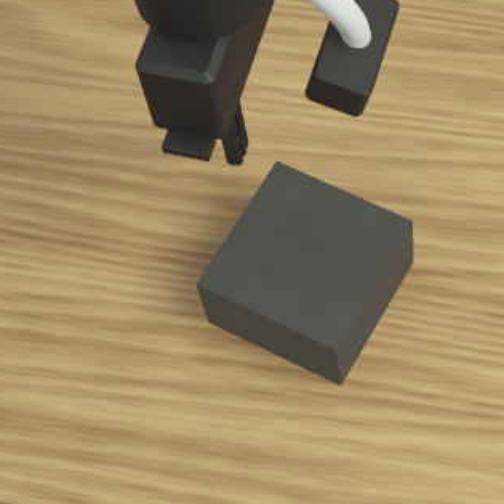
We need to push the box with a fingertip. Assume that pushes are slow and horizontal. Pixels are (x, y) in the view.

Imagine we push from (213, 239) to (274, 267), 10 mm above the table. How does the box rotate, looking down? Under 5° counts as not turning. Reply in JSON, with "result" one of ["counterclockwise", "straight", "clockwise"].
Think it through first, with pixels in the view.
In the view, it goes mostly right.
The center of mass is at (308, 272). Projected to the push's height, it's at (310, 284).
The push's line passes through the center of mass.
Pushing right, through the center of mass, slides it with almost no turn.
Answer: {"result": "straight"}
